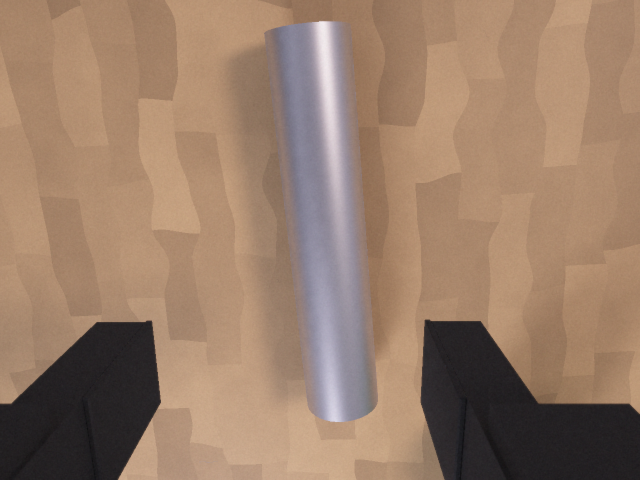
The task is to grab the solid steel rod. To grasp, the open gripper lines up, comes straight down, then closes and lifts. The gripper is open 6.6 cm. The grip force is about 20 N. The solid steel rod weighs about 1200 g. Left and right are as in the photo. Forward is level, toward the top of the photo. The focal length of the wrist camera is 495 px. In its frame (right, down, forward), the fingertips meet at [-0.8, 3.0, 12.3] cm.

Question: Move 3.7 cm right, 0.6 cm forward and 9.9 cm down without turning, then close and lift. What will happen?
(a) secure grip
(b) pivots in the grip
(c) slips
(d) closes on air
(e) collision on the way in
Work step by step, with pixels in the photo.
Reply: Open fingertips: [314, 236] and [465, 235]
Their height above the table: 1.6 cm
Way in: a finger hits the solid steel rod at [311, 220].
Answer: e

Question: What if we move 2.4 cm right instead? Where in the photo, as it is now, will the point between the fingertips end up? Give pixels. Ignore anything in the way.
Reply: [387, 362]

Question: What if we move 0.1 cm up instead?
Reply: [288, 363]
